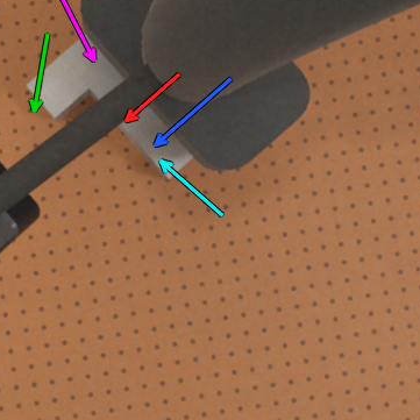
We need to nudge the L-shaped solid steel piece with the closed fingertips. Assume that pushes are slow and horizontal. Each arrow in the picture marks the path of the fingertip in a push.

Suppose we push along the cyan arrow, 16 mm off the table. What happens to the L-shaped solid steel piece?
It slides along with almost no turn.
